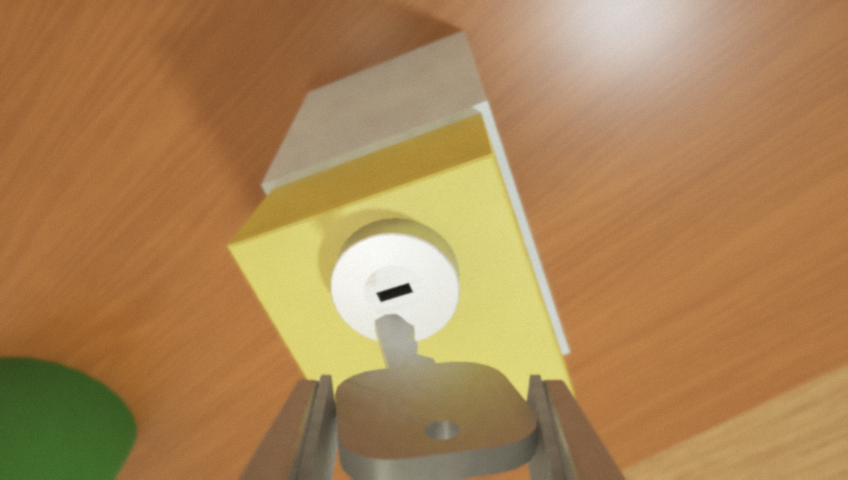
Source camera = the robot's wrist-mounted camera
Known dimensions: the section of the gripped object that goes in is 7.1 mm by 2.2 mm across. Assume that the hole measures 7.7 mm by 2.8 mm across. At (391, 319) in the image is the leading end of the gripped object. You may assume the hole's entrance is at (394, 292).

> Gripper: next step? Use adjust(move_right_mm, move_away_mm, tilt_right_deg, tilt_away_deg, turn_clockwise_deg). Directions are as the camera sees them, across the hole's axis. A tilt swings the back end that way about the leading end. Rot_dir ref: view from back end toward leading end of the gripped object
adjust(-0.1, -0.2, -10, 19, -20)
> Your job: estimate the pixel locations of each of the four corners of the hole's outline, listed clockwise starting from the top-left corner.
(375, 292), (409, 281), (414, 292), (380, 302)
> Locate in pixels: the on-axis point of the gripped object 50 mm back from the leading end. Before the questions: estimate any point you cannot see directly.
(451, 463)
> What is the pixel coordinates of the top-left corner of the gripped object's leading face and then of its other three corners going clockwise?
(385, 314), (396, 313), (396, 323), (385, 324)
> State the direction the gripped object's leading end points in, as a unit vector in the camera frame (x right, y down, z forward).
[-0.18, -0.16, 0.97]
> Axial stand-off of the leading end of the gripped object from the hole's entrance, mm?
9.4 mm
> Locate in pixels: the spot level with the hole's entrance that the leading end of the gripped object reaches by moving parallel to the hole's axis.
(395, 293)
